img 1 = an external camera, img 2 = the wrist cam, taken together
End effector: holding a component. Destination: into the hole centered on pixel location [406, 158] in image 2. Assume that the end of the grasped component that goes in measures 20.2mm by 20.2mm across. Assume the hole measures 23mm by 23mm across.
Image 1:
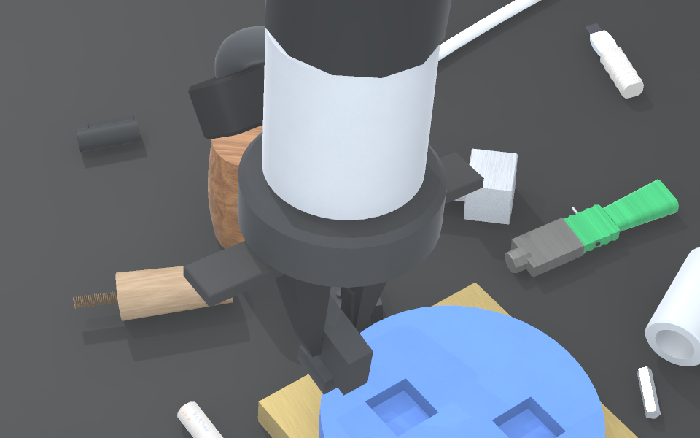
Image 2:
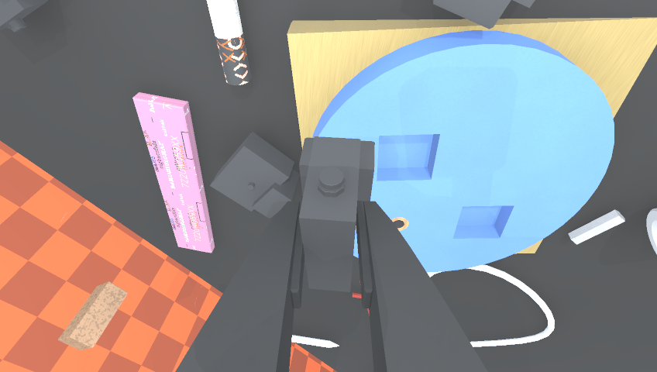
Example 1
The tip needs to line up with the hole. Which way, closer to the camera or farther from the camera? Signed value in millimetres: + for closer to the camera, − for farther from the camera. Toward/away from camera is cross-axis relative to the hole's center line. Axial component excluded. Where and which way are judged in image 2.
-23
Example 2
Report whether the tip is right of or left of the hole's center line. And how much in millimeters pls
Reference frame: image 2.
23 mm left
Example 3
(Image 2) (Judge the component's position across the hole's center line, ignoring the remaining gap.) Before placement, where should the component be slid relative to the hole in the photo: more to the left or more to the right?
It should be slid more to the right.
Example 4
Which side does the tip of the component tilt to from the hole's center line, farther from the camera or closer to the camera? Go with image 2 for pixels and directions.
closer
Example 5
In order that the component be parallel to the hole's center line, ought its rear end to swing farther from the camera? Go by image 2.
no
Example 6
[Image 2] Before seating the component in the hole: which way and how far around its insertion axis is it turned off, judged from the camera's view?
clockwise 2.8°
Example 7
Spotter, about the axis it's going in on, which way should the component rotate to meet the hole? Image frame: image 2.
Counterclockwise
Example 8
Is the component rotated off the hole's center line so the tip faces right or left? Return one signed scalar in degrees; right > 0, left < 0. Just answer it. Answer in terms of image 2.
5.4
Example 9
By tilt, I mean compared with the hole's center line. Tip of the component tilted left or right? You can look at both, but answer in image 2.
Right
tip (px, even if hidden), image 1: (330, 367)
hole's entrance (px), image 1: (401, 407)
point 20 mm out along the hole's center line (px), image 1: (405, 378)
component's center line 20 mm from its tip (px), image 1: (333, 343)
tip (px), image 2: (339, 162)
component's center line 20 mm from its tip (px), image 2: (333, 214)
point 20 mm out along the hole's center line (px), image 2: (414, 192)
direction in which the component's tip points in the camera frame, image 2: [0.09, -0.76, 0.64]
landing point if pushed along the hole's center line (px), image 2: (339, 118)
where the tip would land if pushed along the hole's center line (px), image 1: (327, 404)
